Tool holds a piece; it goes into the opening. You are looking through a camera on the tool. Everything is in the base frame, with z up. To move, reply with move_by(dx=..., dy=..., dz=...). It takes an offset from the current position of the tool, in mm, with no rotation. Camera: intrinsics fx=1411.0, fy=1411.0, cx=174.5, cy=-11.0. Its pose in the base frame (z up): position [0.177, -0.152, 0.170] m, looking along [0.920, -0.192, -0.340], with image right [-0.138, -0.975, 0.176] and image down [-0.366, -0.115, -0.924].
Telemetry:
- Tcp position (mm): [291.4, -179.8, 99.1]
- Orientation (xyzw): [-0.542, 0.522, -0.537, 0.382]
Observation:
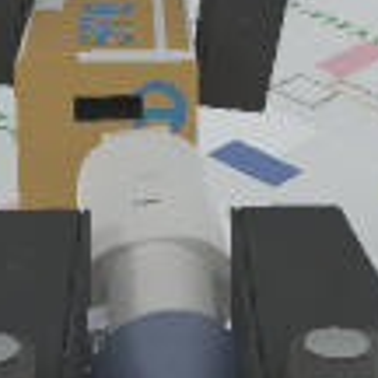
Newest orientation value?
[-0.542, 0.522, -0.537, 0.382]
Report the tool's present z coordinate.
99.1 mm
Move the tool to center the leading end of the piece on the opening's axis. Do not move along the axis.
move_by(dx=0.7, dy=3.9, dz=1.3)
